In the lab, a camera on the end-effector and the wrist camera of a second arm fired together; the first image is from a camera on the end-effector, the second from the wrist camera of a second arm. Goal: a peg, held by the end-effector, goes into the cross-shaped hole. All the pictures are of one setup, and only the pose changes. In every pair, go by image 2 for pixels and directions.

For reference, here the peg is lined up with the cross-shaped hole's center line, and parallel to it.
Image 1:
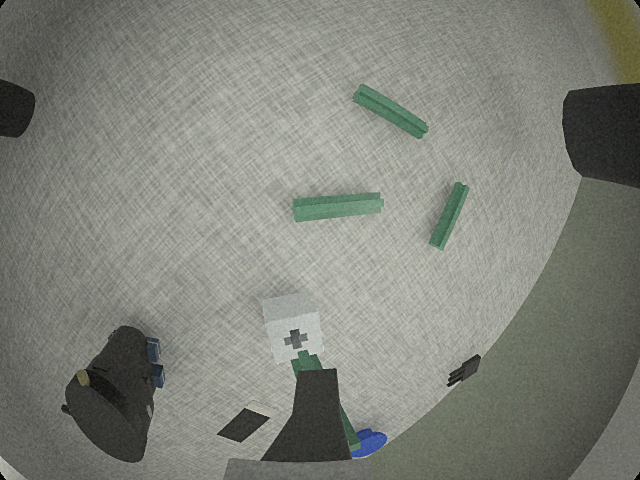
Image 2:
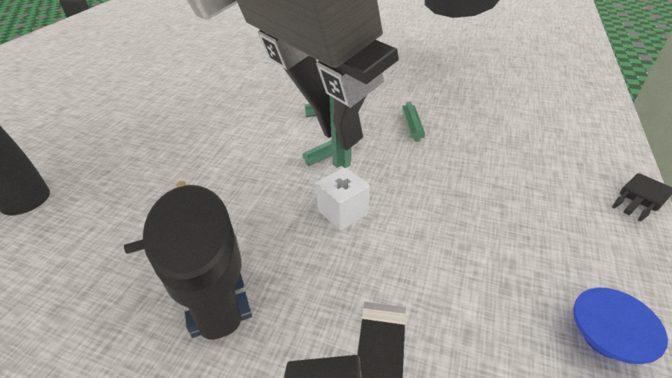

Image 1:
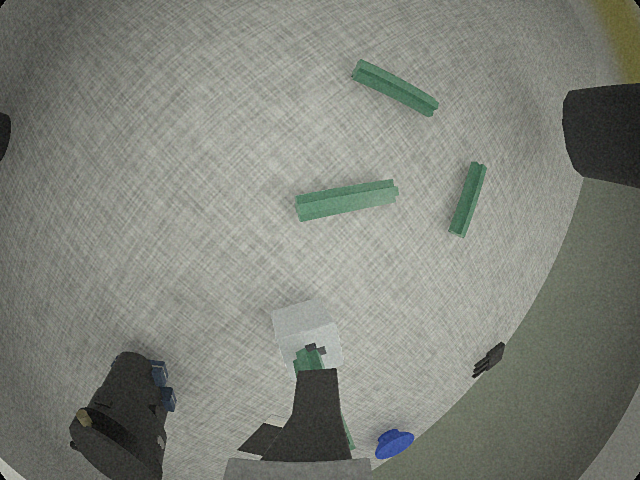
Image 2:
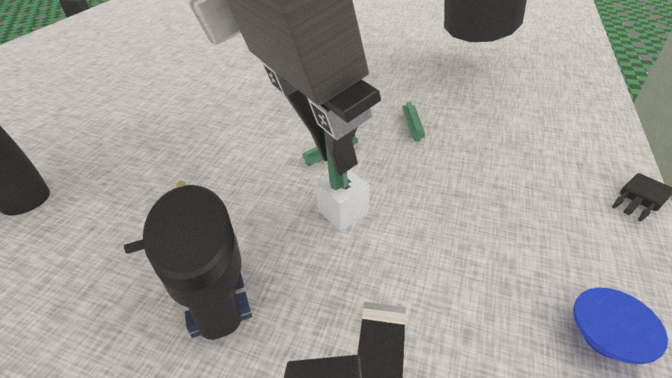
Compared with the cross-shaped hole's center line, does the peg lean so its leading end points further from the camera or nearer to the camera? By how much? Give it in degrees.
3° further

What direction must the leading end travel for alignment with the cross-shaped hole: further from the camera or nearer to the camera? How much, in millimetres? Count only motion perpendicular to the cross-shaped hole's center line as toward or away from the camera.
2 mm further
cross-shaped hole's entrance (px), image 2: (342, 183)
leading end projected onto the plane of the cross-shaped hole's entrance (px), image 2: (338, 185)
